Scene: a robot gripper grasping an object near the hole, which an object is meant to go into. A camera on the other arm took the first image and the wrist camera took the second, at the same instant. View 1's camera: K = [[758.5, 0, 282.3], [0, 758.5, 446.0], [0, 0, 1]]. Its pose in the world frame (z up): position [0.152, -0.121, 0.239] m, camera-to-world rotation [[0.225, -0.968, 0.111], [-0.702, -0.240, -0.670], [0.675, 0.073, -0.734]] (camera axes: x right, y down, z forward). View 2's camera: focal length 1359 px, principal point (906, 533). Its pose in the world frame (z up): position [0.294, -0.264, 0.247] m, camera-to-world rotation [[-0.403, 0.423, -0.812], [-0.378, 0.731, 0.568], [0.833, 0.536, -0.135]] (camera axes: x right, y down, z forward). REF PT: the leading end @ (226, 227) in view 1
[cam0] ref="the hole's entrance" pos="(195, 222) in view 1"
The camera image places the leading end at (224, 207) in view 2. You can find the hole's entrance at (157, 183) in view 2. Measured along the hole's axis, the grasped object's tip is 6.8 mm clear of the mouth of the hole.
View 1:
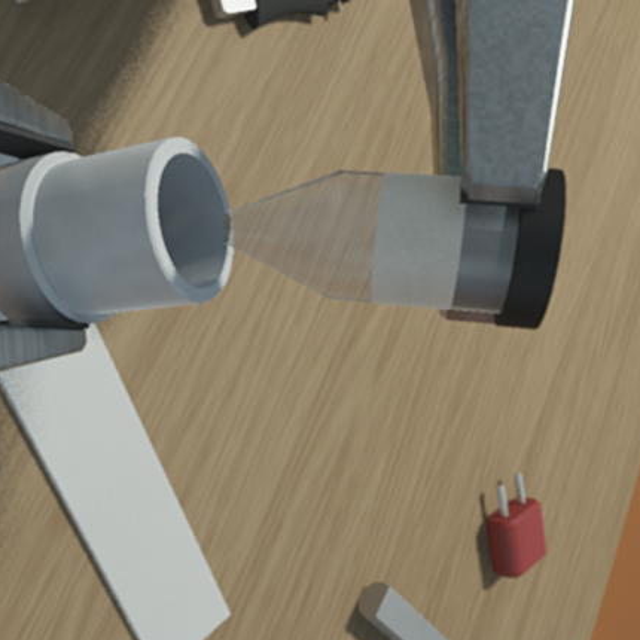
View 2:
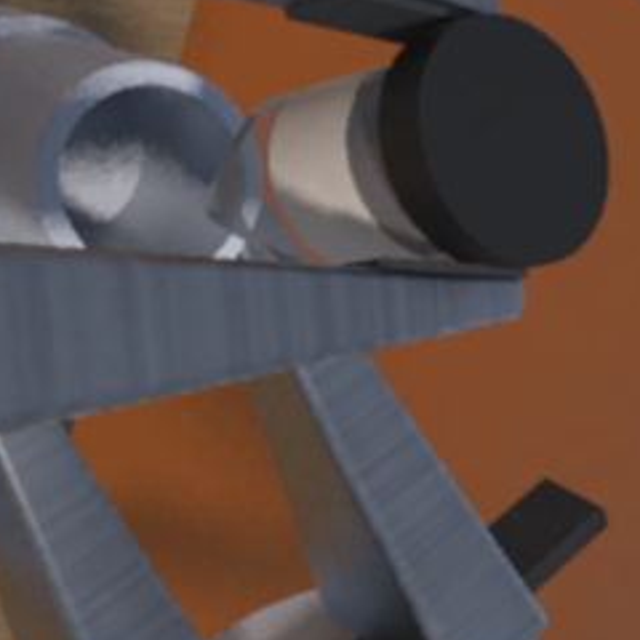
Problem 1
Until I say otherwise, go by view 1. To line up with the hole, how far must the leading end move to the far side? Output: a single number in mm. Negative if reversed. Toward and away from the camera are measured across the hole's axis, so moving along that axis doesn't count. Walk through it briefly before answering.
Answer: View 1: leading end at (226, 227), hole at (195, 222)
View 2: leading end at (224, 207), hole at (157, 183)
Let g be the gap along the axis, d the offset away from view 1's camera, and s the offset downward in view 1
s ≈ 1.5 mm
In view 1 it looks 4.4 mm out along the axis: 0.86 g + 0.51 d = 4.4
In view 2 it looks 6.4 mm out along the axis: 0.53 g - 0.73 d + 0.44 s = 6.4
Solving: g = 6.8 mm, d = -2.9 mm
=> +2.9
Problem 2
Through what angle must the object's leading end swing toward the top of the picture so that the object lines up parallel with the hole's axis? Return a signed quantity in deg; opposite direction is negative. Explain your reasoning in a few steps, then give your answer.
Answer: Leading end at (226, 227)
30 mm back along its center line: (435, 243)
If it were straight, that would be at (430, 197)
The difference has a component of 48.7 px toward the bottom of the picture
At about 7.73 px/mm, that's 48.7 / 7.73 = 6.3 mm
Its rear end leans asin(6.3 / 30) = 12° that way, so its leading end points toward the top of the picture
=> -12
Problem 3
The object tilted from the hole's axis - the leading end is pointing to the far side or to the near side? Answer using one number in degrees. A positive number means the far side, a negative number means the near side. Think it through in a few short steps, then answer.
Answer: If it were straight, the object would be seen about 62° from end-on
It's seen about 76° from end-on
Its rear end leans 76 - 62 = 14° to the far side, so its leading end points to the near side
=> -14
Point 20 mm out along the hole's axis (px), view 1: (316, 202)
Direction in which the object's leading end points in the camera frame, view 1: [-0.98, -0.11, 0.14]
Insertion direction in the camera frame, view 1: [-0.90, 0.01, 0.43]
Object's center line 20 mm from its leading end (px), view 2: (343, 181)
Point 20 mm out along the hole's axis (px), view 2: (277, 223)
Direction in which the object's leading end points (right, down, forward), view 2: [-0.84, 0.00, 0.54]
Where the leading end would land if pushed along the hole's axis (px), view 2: (186, 194)
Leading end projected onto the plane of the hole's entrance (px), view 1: (187, 234)
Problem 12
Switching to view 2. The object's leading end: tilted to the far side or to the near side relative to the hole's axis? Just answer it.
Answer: Far side
